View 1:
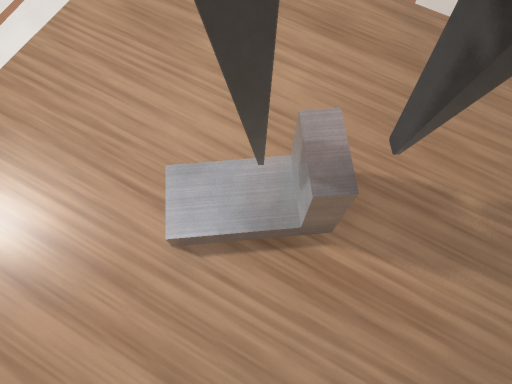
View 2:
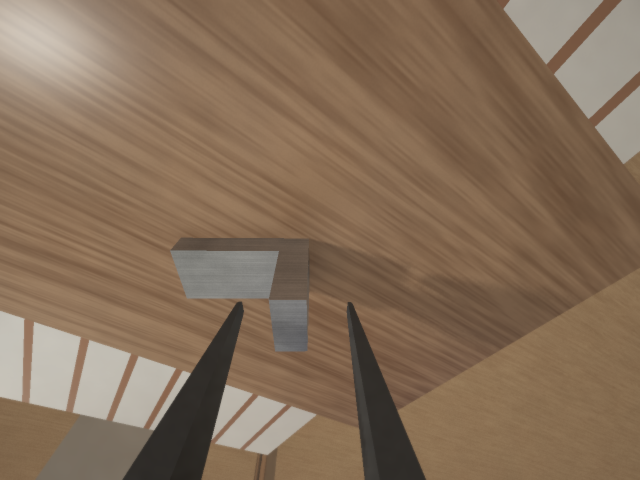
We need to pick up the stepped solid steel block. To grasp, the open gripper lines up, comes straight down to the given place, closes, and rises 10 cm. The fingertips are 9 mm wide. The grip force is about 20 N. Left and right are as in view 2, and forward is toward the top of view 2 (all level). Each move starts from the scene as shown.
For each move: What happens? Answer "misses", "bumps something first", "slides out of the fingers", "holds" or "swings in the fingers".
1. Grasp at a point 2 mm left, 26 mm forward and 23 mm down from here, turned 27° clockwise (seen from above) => slides out of the fingers
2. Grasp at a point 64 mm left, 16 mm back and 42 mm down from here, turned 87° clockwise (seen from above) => bumps something first
